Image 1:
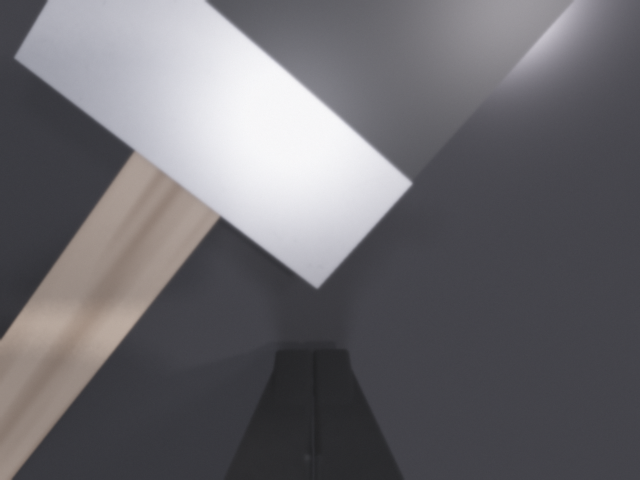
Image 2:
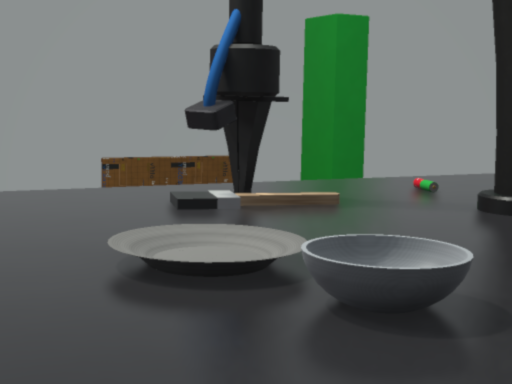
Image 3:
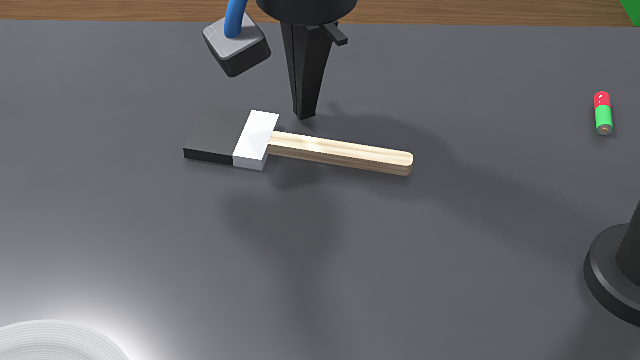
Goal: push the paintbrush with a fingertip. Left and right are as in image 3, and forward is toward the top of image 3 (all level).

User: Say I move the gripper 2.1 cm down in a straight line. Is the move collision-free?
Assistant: No
